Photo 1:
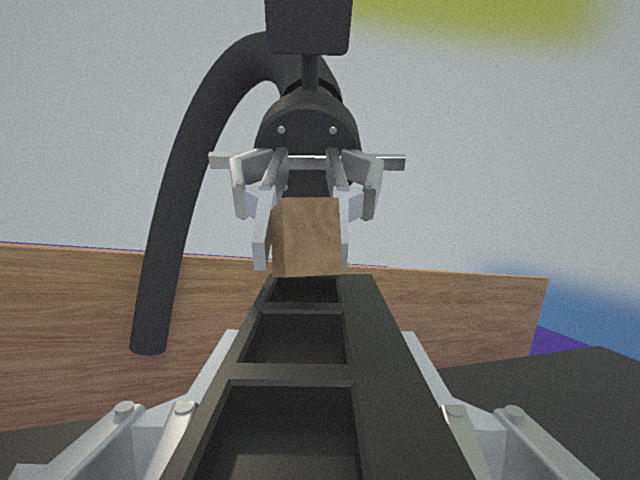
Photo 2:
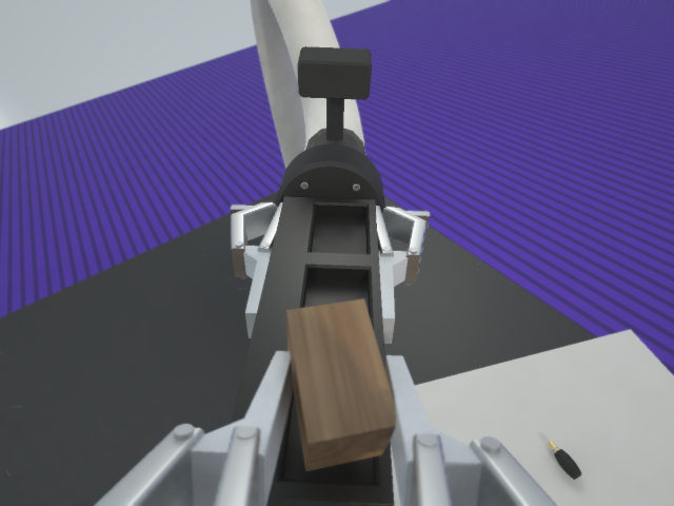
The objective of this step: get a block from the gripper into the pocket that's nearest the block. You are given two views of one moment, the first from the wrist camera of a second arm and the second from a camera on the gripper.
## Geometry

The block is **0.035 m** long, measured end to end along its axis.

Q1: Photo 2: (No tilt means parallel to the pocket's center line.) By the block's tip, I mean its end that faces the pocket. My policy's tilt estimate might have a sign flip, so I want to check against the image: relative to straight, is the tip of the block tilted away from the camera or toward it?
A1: The tip is tilted away from the camera.

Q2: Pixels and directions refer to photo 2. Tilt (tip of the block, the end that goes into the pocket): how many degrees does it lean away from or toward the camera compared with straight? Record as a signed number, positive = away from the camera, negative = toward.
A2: 13°

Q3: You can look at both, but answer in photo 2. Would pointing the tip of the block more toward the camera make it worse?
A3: No

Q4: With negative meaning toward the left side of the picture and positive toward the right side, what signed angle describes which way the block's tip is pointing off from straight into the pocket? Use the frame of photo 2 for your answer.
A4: -3°

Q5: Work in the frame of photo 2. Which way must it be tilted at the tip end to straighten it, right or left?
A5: right

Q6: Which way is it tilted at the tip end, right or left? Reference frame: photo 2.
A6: left

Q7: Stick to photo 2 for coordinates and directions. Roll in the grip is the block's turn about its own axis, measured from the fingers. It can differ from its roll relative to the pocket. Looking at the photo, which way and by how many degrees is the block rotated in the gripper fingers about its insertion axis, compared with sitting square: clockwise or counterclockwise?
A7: counterclockwise, 14°

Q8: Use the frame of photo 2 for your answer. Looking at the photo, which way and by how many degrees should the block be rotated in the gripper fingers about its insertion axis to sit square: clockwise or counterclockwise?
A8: clockwise, 14°

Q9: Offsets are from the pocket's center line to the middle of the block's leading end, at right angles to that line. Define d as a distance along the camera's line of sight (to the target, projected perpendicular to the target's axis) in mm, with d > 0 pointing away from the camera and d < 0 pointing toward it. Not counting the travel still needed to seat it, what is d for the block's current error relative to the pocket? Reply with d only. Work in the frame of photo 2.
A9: 1.0

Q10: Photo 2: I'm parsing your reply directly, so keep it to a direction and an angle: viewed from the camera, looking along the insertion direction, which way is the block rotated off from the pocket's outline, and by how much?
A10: counterclockwise 15°
